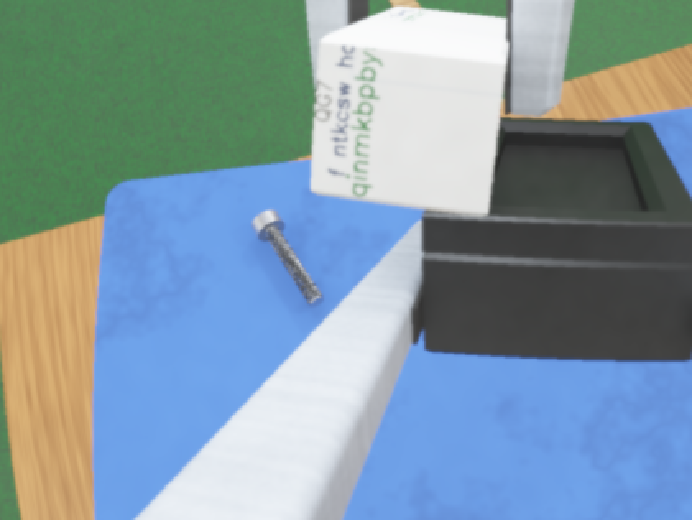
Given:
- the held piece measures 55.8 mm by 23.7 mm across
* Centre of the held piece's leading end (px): (424, 152)
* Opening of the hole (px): (564, 157)
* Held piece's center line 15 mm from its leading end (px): (432, 63)
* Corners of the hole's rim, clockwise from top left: (506, 123), (623, 127), (652, 207), (476, 200)
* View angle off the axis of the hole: 76 degrees
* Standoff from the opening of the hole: 5.2 mm
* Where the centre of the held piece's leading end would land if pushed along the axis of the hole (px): (424, 182)

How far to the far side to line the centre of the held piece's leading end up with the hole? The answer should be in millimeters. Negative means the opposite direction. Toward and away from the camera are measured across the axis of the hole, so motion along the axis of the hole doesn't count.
19.2

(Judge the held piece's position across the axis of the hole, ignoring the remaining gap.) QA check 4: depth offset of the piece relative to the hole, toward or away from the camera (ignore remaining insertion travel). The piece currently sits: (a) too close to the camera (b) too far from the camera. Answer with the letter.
a

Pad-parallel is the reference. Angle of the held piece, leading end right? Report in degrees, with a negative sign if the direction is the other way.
-5

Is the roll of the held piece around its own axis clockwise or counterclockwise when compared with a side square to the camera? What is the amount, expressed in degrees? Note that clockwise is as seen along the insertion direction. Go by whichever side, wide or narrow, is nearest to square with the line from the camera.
6 degrees clockwise

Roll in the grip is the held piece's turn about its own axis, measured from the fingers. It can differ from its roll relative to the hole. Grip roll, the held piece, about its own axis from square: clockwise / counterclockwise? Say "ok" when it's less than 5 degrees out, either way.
Counterclockwise

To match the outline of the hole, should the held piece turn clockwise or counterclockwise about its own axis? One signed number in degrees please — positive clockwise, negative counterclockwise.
3

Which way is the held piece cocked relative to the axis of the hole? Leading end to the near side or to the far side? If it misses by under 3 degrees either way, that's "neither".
neither

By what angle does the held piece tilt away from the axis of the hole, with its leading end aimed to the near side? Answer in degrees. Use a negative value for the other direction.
-1
